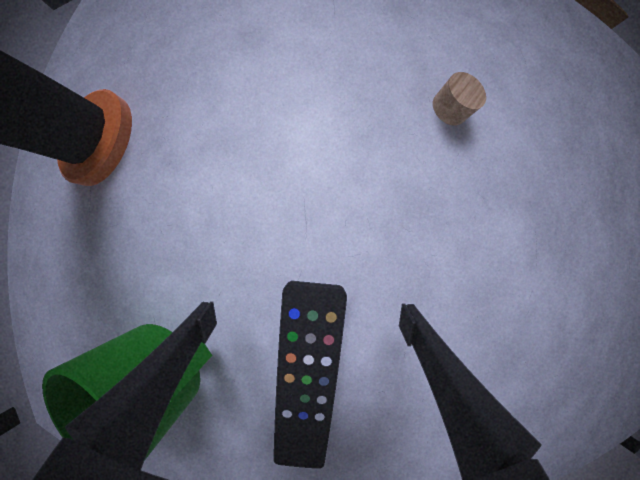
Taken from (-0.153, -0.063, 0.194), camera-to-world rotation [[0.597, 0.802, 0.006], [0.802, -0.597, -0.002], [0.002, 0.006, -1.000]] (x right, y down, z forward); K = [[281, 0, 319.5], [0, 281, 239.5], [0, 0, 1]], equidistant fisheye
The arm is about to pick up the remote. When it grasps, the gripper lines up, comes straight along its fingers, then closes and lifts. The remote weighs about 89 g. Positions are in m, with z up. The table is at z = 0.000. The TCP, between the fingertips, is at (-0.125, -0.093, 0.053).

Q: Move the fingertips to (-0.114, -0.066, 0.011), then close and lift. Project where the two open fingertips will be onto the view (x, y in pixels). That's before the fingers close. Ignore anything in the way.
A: (277, 288) and (422, 286)

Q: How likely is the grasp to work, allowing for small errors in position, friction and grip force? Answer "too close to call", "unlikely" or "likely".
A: too close to call

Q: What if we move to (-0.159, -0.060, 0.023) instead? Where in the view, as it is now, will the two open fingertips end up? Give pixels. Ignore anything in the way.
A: (239, 227) and (398, 228)

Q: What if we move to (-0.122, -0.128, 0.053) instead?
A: (177, 347) and (349, 357)

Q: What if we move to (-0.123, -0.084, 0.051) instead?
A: (229, 305) and (412, 306)

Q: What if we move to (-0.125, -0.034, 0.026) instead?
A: (304, 246) and (457, 246)

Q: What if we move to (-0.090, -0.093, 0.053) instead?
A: (255, 362) and (431, 359)

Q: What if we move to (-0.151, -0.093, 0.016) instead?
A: (212, 267) and (362, 269)

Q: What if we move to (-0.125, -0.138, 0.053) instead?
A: (165, 350) and (331, 363)
